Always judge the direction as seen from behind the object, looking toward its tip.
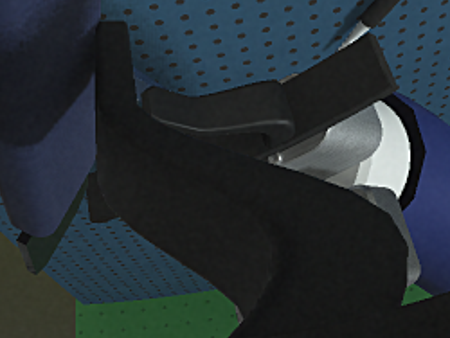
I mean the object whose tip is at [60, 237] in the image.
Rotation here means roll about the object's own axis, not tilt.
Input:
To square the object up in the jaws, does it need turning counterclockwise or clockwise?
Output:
Counterclockwise
